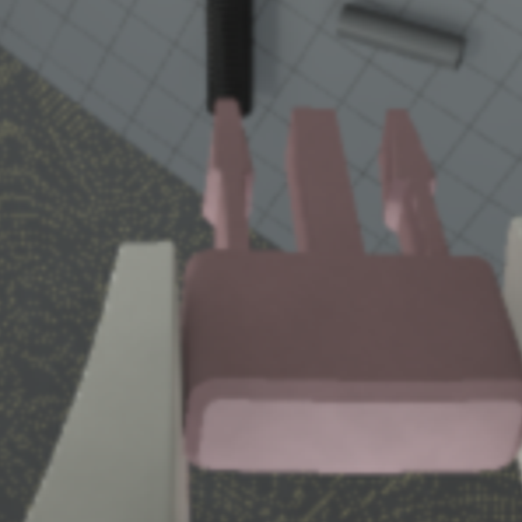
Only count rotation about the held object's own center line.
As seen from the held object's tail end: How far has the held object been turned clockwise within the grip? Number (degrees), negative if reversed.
7
